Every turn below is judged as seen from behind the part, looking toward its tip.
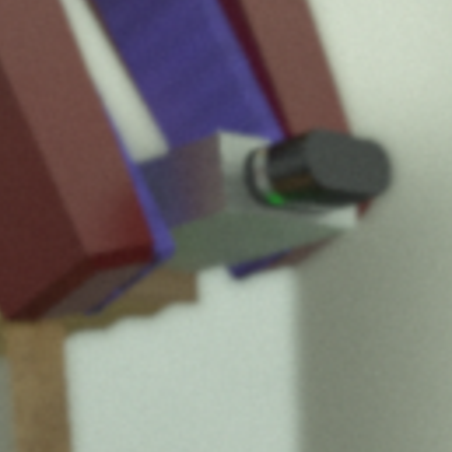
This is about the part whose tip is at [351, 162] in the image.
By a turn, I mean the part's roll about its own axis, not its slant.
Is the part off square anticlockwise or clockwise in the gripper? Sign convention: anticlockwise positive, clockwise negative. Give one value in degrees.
+13

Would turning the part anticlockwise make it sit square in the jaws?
No
